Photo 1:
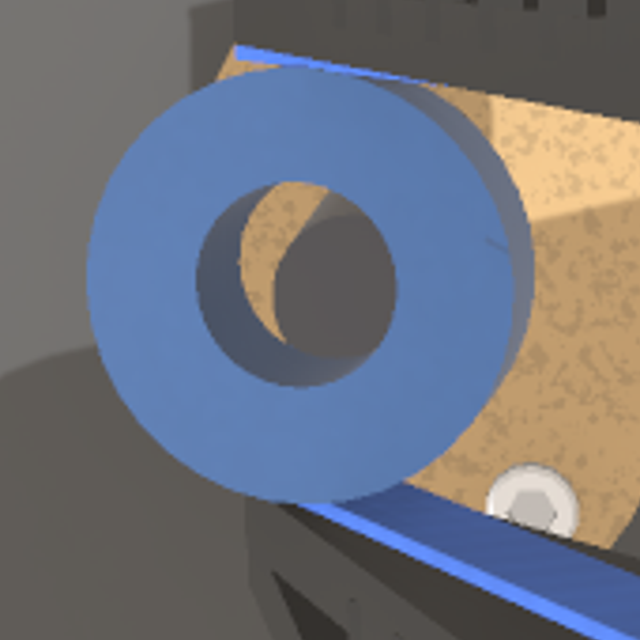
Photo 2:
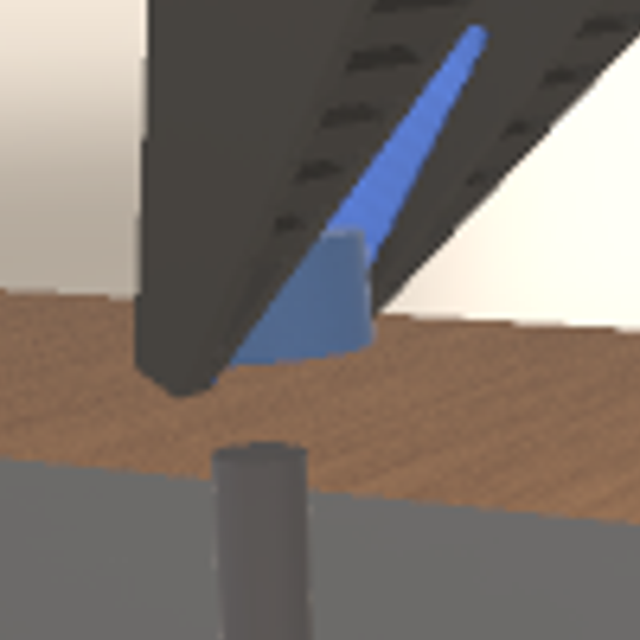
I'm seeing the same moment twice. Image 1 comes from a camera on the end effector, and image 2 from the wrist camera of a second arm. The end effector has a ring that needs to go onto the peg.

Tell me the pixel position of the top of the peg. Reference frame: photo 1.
(356, 298)
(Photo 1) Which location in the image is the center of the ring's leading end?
(332, 263)
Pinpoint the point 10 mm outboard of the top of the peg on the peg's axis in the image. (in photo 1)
(337, 337)
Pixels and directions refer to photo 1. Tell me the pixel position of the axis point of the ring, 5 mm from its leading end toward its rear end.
(311, 275)
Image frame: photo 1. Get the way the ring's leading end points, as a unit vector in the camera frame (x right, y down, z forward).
[0.30, 0.07, 0.95]
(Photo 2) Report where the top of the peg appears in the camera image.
(258, 452)
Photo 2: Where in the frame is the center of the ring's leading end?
(267, 353)
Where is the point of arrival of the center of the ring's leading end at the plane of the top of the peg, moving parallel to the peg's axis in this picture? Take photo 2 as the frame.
(271, 445)
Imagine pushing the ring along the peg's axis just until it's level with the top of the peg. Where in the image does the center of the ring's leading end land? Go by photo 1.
(345, 240)
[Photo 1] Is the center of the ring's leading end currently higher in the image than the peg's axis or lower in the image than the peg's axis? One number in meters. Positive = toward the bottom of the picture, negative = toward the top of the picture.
-0.0024
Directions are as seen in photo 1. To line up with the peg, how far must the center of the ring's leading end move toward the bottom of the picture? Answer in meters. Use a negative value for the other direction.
0.0024
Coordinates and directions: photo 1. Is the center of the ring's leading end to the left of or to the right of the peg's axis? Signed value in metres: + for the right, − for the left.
-0.0004
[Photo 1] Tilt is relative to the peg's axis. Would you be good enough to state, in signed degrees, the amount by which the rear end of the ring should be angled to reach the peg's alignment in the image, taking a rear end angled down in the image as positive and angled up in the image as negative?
+2°
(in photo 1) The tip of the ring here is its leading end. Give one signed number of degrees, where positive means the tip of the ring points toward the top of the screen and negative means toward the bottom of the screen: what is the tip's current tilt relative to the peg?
-2
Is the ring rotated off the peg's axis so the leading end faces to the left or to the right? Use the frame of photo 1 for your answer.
Right
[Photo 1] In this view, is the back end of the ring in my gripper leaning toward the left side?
Yes
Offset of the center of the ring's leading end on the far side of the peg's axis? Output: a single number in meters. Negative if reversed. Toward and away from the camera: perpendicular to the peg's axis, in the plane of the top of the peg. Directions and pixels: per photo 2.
0.0022
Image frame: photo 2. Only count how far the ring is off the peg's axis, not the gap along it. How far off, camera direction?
2.2 mm too far from the camera.
